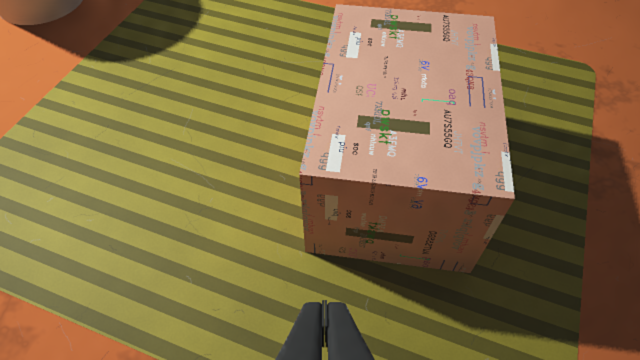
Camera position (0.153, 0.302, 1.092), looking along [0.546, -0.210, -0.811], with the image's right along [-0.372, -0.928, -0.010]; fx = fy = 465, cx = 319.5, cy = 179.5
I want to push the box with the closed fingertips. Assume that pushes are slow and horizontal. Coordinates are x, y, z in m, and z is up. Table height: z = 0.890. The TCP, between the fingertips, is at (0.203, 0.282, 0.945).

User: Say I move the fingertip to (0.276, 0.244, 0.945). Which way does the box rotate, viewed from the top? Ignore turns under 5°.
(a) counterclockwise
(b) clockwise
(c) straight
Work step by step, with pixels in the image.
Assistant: The push goes from (324, 310) to (341, 123).
In the image, it goes mostly up.
The center of mass is at (400, 133). Projected to the push's height, it's at (407, 98).
The push's line passes left of the center of mass.
Pushing up, left of the center of mass, turns it clockwise.
Answer: b

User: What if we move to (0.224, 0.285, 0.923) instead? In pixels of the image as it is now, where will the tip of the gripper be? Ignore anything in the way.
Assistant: (296, 283)
